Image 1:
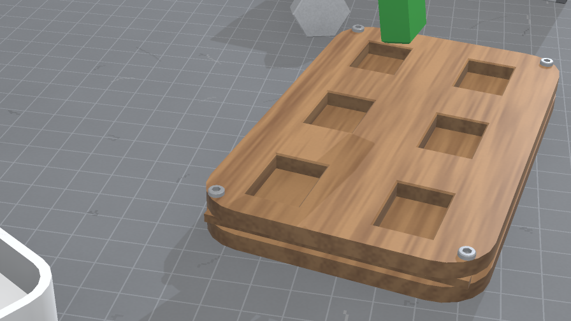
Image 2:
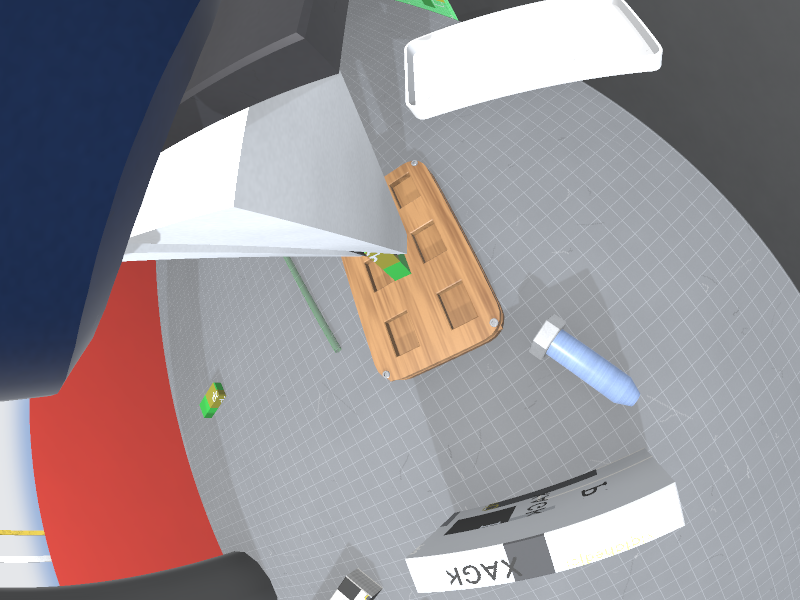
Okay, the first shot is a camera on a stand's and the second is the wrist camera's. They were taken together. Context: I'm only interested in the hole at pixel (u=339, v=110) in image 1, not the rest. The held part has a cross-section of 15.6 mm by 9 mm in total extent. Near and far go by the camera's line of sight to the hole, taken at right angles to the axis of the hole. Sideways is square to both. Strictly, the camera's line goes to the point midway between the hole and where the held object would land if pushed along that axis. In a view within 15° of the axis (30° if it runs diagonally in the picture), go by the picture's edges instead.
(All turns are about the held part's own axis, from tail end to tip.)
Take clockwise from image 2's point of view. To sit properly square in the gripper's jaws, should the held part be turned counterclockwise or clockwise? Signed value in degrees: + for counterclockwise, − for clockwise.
-24.1
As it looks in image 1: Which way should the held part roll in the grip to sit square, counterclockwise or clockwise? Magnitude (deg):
Clockwise, 24.1 degrees
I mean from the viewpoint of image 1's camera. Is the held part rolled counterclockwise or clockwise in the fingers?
Counterclockwise
